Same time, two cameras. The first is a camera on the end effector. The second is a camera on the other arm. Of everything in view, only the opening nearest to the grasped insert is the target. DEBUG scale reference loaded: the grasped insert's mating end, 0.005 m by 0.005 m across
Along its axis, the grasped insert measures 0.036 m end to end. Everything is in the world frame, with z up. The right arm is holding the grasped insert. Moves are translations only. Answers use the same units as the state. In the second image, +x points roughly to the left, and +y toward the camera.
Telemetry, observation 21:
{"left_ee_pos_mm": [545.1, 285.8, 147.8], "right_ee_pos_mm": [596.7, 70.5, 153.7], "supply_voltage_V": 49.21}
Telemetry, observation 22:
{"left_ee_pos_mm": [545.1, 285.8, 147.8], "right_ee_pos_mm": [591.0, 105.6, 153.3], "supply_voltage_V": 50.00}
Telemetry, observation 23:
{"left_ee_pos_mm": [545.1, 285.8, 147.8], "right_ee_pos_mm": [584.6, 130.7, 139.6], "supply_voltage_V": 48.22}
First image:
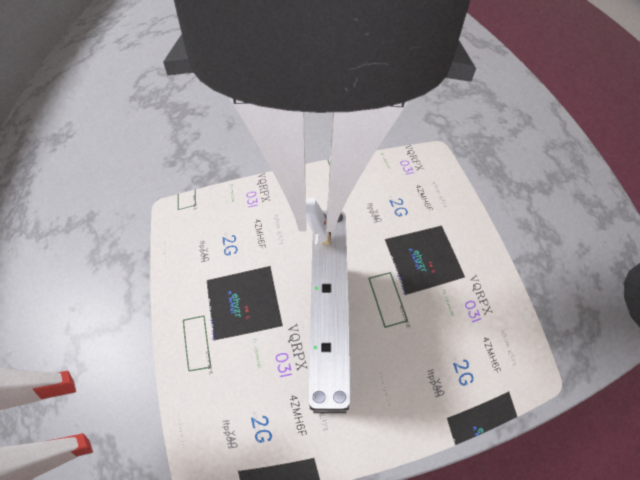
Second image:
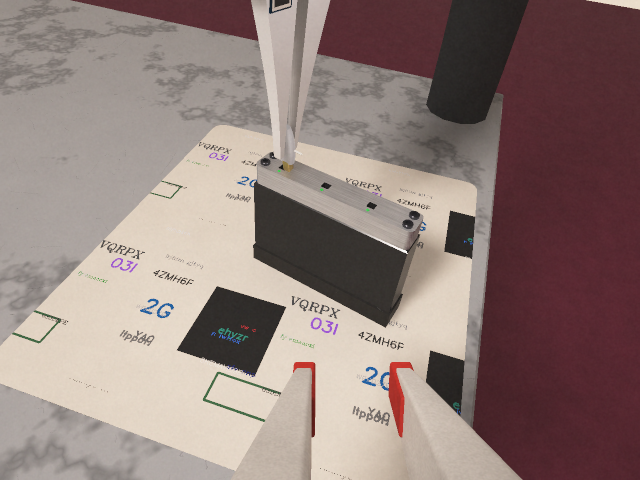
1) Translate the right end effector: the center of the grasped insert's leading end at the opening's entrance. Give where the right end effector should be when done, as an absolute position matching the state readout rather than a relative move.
[587.9, 128.7, 138.9]
